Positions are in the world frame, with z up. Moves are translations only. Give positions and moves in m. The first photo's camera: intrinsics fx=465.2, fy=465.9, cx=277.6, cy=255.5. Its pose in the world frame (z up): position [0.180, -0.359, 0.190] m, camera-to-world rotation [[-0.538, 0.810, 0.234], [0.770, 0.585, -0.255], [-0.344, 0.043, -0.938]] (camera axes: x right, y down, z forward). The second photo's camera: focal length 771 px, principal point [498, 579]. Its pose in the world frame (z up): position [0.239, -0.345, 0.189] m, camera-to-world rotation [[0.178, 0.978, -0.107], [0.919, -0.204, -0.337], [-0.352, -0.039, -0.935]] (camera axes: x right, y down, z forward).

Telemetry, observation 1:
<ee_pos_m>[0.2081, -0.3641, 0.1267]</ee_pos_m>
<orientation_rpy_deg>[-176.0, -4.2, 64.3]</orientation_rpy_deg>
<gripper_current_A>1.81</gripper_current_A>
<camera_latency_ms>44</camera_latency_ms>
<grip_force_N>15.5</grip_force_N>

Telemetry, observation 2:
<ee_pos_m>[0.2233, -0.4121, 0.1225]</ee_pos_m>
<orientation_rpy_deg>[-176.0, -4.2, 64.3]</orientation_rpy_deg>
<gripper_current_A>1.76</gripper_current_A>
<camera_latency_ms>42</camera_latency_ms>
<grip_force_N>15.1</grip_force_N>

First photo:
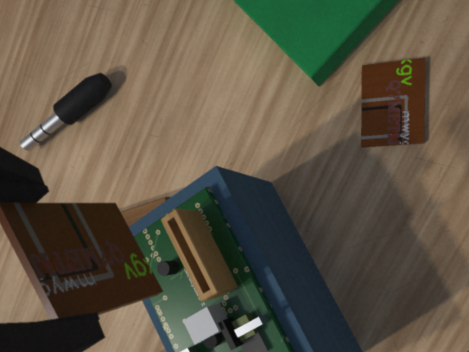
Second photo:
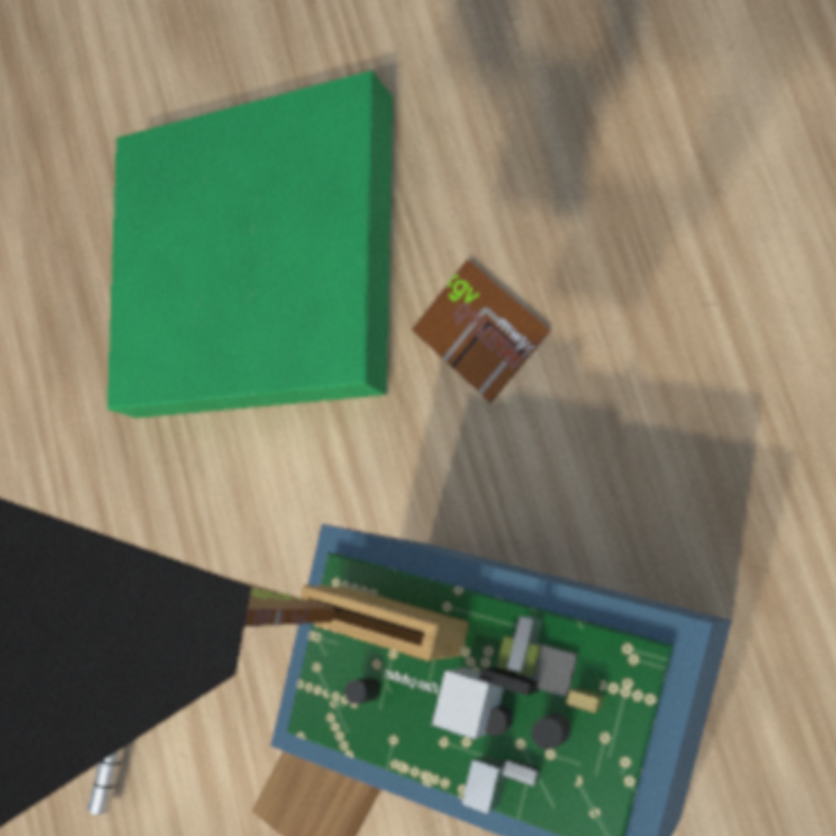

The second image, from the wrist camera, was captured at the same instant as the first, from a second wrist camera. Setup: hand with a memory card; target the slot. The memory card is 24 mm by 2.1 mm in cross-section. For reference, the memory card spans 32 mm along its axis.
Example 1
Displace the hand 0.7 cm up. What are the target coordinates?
[0.2233, -0.4121, 0.1295]
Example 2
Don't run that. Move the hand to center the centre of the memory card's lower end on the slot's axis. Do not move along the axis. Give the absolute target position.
[0.2273, -0.4133, 0.1225]
